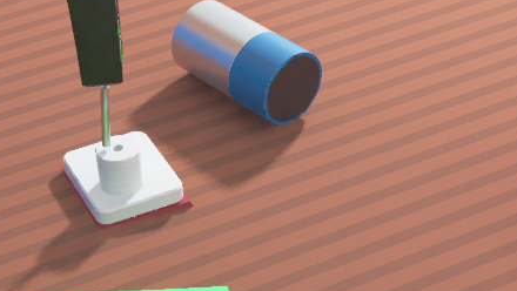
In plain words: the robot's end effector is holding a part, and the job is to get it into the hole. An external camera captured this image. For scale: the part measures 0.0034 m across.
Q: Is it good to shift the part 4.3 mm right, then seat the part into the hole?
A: No. Swing the part's tail end 5° left and 10° toward the camera, pivoting on its leading end. Then make that move, and push it straight in.
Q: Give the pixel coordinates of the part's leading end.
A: [106, 145]
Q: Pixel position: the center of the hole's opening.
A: [117, 147]
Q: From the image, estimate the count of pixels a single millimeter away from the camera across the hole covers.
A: 1.5
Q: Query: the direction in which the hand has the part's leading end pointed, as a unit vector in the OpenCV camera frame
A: [0.04, 0.85, 0.53]
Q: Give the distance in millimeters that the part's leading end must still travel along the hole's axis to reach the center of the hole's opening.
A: 1.4 mm
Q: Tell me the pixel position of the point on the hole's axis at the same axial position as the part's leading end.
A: [117, 145]
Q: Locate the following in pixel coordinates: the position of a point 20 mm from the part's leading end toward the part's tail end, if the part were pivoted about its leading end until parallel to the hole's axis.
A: [100, 102]
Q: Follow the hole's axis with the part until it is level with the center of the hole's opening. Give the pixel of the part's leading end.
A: [106, 148]
